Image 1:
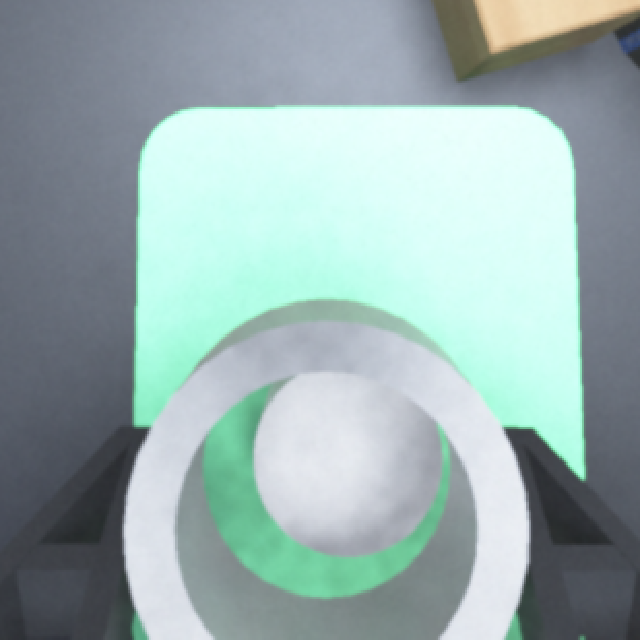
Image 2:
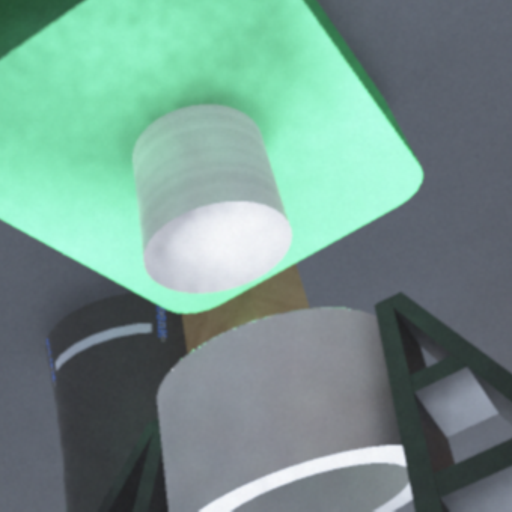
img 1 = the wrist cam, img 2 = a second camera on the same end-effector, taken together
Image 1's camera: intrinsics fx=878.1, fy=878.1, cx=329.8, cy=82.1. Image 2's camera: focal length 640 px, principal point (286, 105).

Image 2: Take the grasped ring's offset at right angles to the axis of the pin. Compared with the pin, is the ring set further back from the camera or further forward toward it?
Further back

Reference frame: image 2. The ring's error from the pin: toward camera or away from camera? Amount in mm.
Away from camera, 3.2 mm.

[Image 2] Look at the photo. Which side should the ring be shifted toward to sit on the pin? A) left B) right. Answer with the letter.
A
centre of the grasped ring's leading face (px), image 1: (326, 466)
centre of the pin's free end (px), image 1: (348, 457)
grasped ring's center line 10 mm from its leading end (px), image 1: (326, 500)
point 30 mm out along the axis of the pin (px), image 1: (356, 557)
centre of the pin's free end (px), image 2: (219, 250)
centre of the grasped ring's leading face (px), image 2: (279, 374)
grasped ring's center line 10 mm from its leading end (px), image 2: (298, 449)
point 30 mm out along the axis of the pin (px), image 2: (261, 452)
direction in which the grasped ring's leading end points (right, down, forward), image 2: [-0.25, -0.66, 0.71]
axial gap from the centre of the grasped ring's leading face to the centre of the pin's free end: 19.8 mm
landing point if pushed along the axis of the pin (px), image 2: (249, 255)
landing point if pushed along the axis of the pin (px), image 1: (326, 416)
